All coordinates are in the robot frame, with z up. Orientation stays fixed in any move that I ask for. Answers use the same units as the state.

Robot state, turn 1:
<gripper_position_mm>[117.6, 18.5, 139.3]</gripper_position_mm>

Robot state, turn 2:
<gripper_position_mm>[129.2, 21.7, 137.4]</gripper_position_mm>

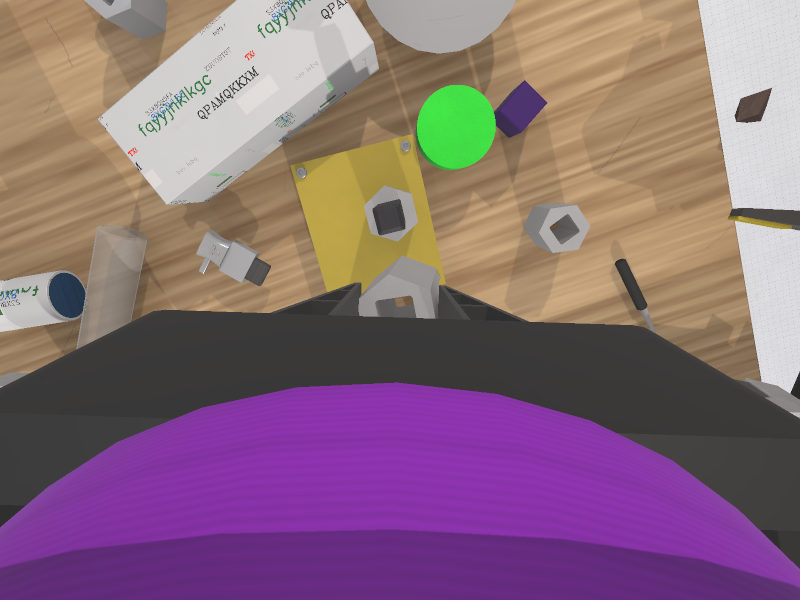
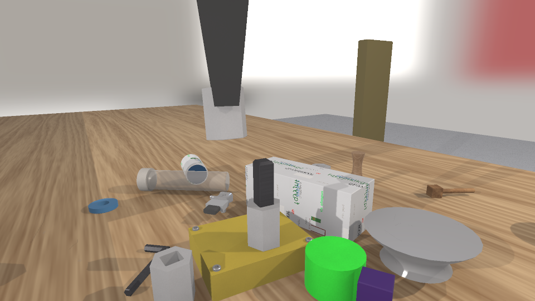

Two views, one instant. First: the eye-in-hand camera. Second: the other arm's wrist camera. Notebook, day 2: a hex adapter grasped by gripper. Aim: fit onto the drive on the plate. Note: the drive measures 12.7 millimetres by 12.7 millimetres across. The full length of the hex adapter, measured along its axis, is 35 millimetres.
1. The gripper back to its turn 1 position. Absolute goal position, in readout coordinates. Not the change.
[117.6, 18.5, 139.3]
